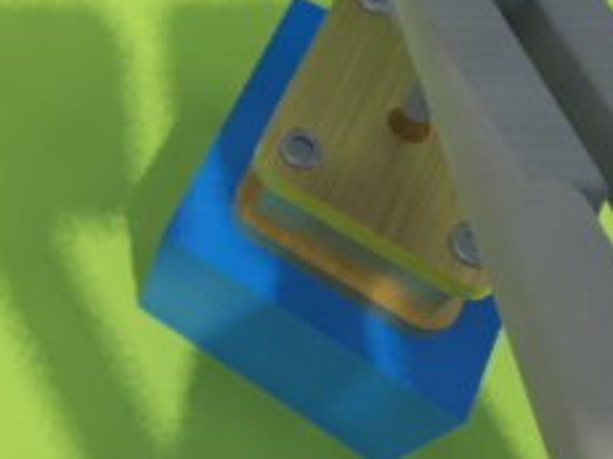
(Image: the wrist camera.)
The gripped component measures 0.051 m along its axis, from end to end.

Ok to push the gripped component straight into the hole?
Yes. It's lined up and straight, so slide it straight in.
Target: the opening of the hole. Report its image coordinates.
(409, 122)
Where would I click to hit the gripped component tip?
(416, 109)
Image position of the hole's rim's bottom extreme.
(416, 141)
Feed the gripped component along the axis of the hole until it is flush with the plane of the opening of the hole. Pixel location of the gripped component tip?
(408, 120)
